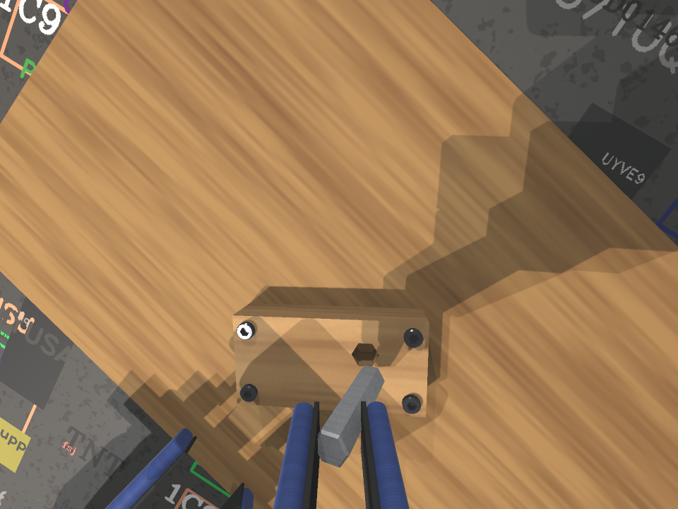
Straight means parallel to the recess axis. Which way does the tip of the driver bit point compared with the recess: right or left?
Right
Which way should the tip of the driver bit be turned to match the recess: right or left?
Left
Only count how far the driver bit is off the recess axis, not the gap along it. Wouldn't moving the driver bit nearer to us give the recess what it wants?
Yes
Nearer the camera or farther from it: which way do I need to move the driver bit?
Nearer the camera.
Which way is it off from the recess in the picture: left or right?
Right
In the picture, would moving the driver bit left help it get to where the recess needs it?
Yes
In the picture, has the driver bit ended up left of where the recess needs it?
No
